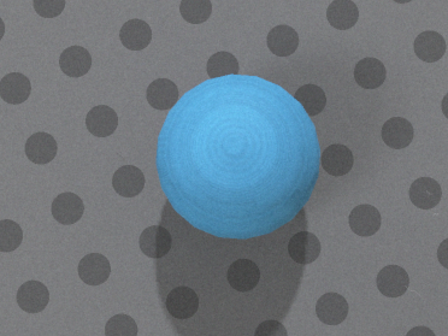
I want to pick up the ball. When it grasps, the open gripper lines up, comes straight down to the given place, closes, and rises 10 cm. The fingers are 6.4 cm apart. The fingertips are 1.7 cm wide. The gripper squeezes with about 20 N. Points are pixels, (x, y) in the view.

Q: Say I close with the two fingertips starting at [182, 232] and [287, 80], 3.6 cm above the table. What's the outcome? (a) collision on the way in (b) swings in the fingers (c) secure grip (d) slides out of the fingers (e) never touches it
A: c
